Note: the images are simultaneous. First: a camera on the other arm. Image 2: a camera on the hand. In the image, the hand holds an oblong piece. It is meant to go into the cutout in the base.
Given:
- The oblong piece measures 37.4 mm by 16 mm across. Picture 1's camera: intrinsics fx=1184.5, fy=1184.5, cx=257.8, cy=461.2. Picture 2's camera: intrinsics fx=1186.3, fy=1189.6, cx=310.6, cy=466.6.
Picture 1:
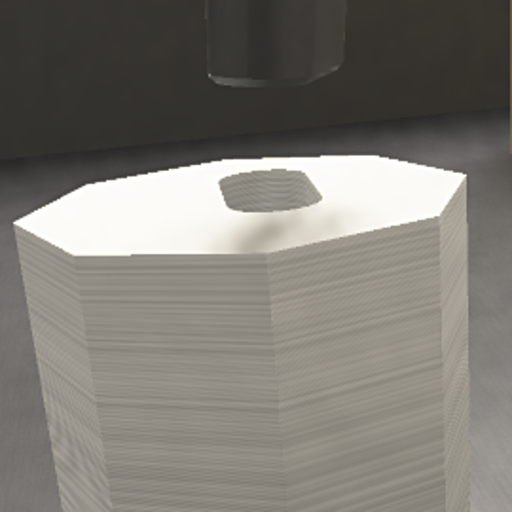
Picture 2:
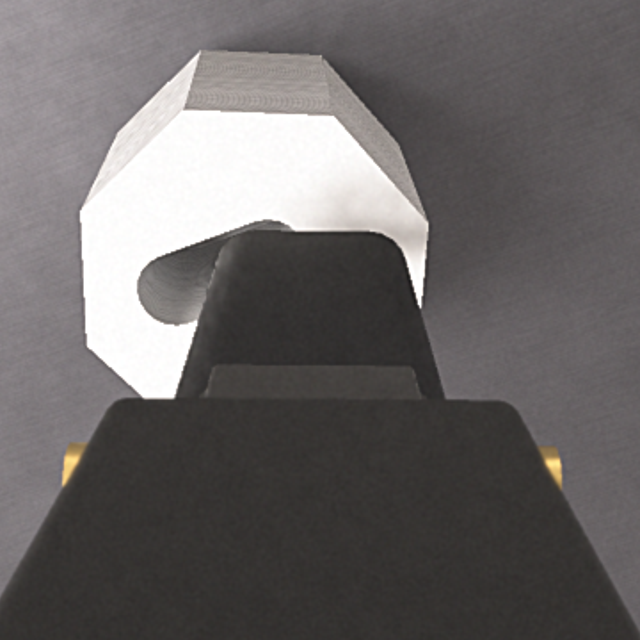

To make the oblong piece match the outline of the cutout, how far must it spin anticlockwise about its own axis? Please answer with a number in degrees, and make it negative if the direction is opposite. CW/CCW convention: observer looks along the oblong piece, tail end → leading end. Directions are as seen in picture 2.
20
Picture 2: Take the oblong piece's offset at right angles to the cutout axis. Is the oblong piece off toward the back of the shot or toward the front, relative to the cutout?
Toward the front
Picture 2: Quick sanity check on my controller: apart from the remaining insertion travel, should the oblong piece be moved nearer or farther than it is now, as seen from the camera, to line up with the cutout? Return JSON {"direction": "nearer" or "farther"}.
{"direction": "farther"}
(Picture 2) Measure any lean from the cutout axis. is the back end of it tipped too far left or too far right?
left
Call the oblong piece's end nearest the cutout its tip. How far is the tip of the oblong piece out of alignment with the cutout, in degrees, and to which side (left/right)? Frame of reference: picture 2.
2 degrees, right
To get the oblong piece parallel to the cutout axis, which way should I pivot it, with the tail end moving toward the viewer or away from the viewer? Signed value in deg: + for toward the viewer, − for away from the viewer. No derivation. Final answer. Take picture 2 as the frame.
-5
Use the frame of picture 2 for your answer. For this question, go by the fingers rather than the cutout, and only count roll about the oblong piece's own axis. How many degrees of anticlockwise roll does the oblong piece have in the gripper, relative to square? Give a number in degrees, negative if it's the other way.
0
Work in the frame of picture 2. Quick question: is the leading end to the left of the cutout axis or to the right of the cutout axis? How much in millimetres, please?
18.6 mm right
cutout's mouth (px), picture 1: (267, 189)
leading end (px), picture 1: (278, 75)
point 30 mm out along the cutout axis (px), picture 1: (253, 9)
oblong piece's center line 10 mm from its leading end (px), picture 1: (280, 5)
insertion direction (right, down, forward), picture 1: [0.08, 0.91, 0.41]
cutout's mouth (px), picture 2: (220, 273)
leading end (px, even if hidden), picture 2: (311, 270)
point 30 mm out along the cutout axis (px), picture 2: (215, 327)
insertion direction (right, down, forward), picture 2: [-0.03, -0.48, 0.88]
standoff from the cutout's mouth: 21.3 mm
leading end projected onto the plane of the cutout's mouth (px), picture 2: (308, 235)
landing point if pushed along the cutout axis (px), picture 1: (289, 212)
